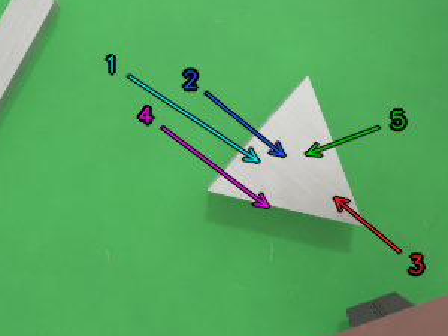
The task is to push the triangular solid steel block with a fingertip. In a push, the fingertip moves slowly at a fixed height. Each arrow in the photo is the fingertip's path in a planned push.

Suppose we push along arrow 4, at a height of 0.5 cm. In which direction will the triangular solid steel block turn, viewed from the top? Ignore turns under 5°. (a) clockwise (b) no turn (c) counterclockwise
c
